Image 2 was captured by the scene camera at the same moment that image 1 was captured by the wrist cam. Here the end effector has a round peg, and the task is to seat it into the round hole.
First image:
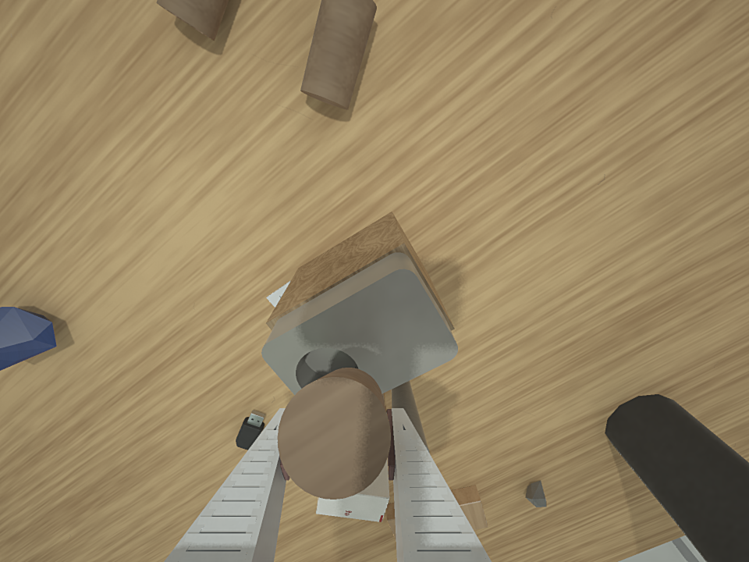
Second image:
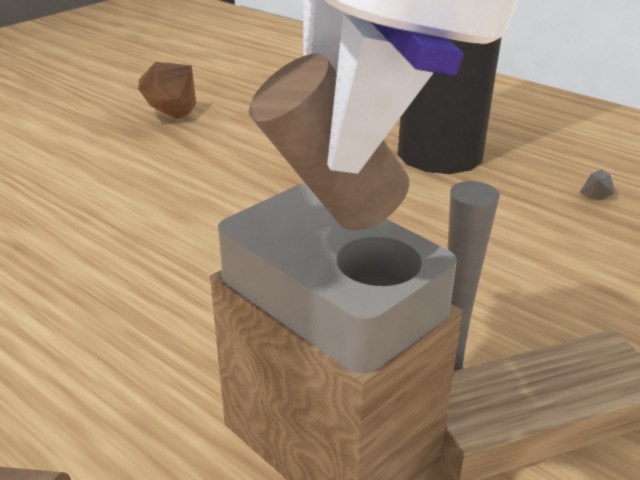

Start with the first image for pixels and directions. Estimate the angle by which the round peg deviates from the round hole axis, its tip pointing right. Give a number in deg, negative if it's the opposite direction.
+5

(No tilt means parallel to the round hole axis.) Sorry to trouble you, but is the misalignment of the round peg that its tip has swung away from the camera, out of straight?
Yes

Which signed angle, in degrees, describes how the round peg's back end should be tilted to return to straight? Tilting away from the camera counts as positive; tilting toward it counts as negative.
+34°

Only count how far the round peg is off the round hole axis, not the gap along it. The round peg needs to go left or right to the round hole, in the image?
Left

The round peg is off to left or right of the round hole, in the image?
Right

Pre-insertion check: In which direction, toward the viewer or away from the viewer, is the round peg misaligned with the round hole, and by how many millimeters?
Toward the viewer, 2 mm

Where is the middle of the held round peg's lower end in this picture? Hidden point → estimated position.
[348, 404]

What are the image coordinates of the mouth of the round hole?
[327, 375]

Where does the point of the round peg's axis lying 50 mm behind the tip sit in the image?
[334, 434]

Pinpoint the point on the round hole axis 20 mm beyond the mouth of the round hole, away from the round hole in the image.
[322, 406]

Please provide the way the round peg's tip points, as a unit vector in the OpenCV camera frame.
[0.01, 0.22, 0.98]

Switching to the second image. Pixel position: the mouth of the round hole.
[378, 260]

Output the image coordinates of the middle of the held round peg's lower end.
[371, 197]

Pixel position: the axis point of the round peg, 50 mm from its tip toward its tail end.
[289, 89]

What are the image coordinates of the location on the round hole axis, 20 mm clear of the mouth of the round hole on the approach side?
[382, 210]

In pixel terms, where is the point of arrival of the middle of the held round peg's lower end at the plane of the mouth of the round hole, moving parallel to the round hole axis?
[369, 243]

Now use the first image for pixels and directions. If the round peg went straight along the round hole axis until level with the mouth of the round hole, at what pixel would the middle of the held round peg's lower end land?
[350, 374]
